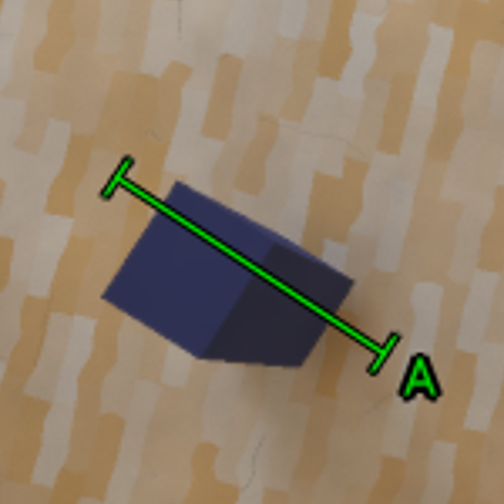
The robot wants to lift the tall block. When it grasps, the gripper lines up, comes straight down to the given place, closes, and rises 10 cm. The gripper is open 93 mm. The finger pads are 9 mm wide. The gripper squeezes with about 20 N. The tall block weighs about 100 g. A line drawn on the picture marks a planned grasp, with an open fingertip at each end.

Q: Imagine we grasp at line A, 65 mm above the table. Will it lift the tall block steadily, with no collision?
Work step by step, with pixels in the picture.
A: Open fingertips: (117, 177) and (384, 353)
Way in: clear.
The fingers overlap it by 45 mm from their tips.
Width at the pads: 29 mm
Once gripped, the pads press on it head-on.
Weight: about 100 g
Center of mass: (247, 288), 7 mm horizontally from the middle of where it's gripped
The pads can hold that.
Answer: Yes
